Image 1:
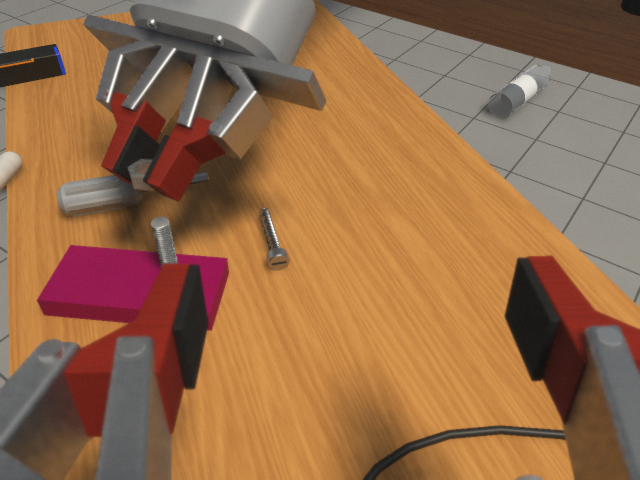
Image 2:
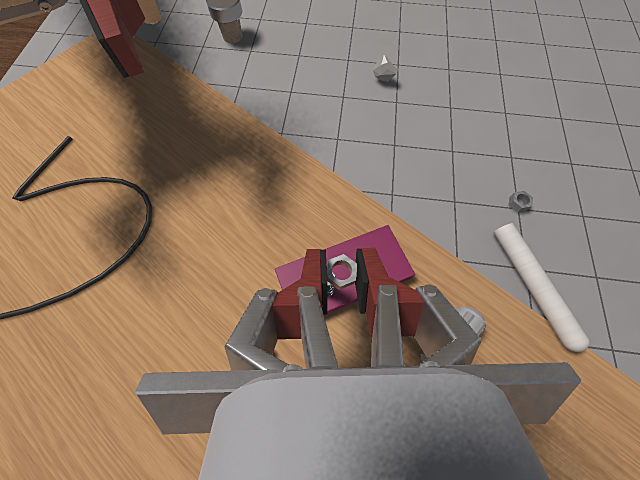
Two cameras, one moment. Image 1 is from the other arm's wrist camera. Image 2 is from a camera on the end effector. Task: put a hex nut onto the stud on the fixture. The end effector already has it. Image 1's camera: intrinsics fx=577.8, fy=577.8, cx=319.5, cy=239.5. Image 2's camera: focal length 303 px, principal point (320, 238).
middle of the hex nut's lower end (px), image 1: (147, 181)
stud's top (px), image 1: (159, 221)
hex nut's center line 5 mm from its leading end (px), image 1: (145, 171)
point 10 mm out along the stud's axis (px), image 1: (155, 204)
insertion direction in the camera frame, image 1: [-0.01, 0.73, 0.68]
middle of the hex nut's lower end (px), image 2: (340, 274)
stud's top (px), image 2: (328, 278)
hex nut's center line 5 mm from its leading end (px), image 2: (341, 271)
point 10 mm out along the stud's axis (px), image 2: (328, 272)
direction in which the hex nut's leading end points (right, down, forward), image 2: [-0.02, 0.38, 0.93]
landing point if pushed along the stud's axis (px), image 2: (338, 284)
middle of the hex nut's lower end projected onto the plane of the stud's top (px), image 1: (155, 214)

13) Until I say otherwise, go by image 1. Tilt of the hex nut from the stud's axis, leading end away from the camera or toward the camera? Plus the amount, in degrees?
toward, 1°

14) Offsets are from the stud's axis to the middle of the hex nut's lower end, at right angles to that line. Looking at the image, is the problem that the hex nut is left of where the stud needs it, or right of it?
It's left of it.

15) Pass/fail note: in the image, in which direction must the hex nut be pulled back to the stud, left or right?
Right

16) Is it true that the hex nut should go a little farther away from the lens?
No
